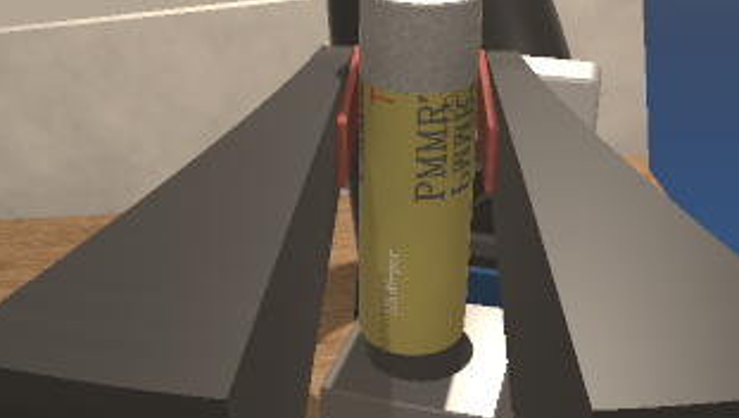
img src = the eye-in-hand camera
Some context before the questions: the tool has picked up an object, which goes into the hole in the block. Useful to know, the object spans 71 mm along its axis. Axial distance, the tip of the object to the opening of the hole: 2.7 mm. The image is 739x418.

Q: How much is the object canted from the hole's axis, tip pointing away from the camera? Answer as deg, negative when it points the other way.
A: 0
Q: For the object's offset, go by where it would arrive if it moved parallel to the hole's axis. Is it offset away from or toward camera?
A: Away
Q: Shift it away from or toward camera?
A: Toward
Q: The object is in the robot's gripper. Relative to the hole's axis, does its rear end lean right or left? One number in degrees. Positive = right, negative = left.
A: 0
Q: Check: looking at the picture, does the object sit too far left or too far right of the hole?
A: Too far left
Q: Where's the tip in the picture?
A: [411, 324]
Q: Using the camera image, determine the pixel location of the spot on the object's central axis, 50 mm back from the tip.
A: [418, 97]
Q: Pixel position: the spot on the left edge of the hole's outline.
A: [364, 345]
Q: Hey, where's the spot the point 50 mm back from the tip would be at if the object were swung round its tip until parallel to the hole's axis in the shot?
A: [419, 97]
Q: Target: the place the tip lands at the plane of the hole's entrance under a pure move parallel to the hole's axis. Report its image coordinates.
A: [411, 335]
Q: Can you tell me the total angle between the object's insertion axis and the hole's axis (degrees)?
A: 0°
